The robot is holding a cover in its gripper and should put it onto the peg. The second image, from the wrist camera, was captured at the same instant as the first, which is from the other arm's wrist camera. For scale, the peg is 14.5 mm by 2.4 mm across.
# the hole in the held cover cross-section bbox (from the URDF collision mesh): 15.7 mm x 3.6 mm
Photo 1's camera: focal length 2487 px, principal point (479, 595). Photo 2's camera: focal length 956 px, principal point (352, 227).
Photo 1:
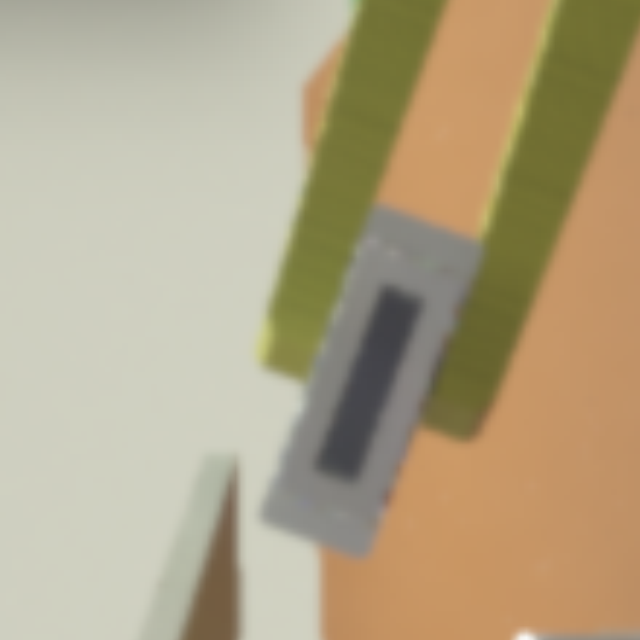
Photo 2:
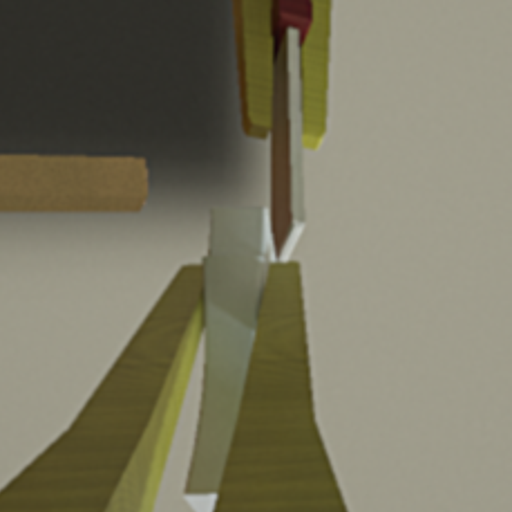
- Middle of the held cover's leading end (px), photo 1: (369, 384)
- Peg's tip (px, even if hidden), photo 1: (224, 542)
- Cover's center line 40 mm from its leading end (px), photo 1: (374, 378)
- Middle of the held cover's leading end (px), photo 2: (245, 234)
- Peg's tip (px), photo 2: (287, 247)
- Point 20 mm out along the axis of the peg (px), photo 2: (289, 337)
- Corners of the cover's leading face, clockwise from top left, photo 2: (211, 205), (266, 205), (276, 260), (226, 260)
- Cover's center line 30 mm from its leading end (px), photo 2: (236, 403)
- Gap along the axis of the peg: 7 mm
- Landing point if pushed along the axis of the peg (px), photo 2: (246, 201)
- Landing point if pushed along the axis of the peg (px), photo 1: (366, 407)
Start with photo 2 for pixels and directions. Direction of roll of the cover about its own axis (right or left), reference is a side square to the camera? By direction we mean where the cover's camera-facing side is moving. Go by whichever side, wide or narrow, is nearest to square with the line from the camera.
Left
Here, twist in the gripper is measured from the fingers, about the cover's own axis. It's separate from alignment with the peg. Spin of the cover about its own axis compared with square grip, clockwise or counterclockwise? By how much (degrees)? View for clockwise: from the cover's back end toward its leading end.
Counterclockwise, 0.2°
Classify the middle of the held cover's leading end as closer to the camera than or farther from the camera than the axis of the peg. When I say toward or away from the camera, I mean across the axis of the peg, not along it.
Closer
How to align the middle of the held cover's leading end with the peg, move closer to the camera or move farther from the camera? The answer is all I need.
Farther
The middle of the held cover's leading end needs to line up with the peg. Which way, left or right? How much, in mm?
Right, 8 mm
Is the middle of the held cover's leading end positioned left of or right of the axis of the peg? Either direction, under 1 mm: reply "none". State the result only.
Left
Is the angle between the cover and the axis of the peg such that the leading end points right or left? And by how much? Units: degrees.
Right, 2.4°
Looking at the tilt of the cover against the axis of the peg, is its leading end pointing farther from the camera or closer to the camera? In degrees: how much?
Closer, 12.3°
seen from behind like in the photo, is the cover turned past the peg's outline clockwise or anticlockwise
anticlockwise
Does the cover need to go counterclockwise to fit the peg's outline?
No
